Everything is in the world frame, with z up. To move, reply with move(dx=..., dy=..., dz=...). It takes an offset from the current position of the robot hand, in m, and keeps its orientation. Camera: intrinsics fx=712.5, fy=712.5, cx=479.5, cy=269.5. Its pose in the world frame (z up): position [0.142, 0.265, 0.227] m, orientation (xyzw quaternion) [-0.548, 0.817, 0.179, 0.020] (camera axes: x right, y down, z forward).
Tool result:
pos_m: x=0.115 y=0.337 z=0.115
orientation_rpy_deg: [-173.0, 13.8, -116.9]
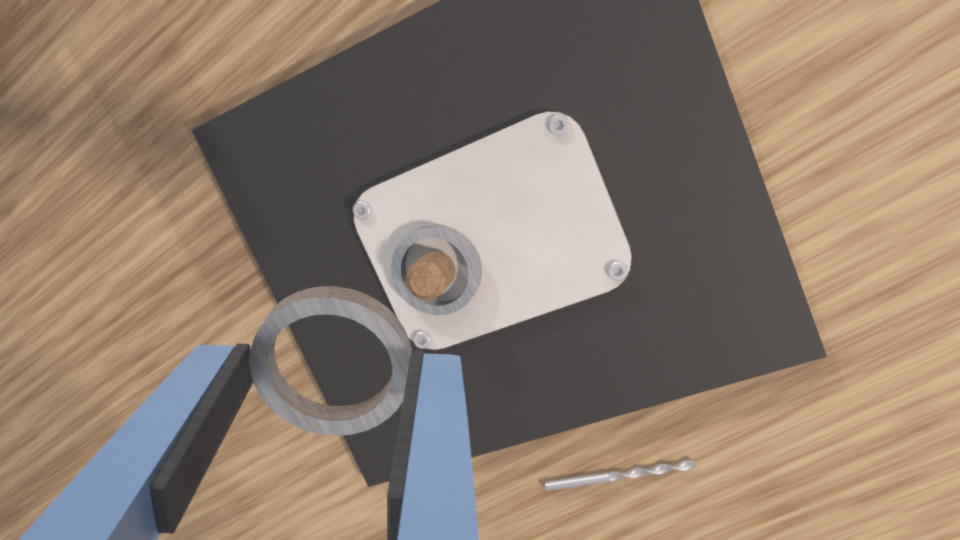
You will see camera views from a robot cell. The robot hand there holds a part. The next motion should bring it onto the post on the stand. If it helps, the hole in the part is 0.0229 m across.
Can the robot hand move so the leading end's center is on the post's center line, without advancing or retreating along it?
move(dx=-0.006, dy=0.013, dz=0.000)
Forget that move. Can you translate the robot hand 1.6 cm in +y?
move(dx=0.000, dy=0.016, dz=0.000)
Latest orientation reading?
[-173.0, 13.8, -116.9]
